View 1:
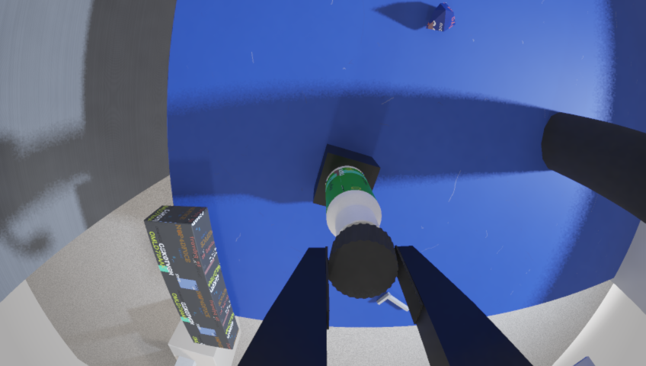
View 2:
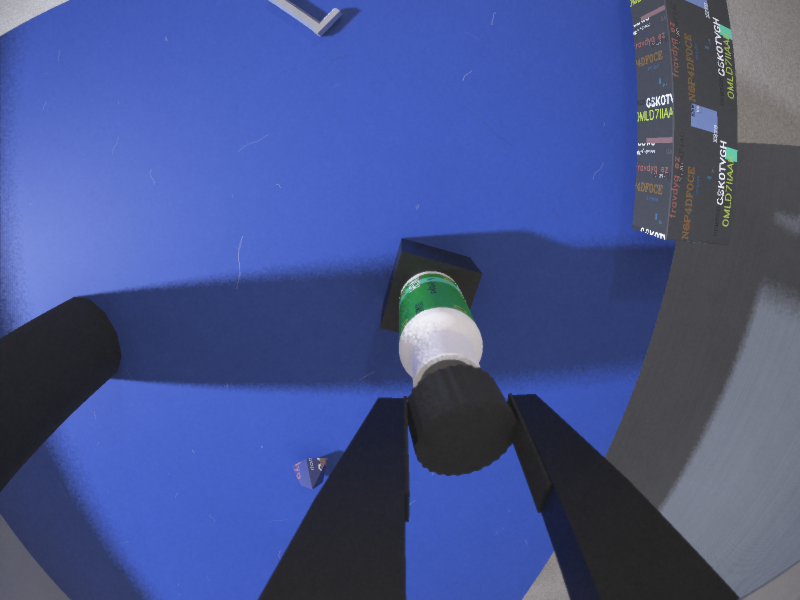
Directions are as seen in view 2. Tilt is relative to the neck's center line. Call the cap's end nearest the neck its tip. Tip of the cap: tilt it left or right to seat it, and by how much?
Right by 7.0°
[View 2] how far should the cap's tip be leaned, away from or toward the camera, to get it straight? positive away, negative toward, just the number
+7.0°
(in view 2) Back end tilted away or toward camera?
away
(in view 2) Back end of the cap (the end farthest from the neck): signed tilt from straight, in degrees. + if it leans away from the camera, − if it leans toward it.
7.0°
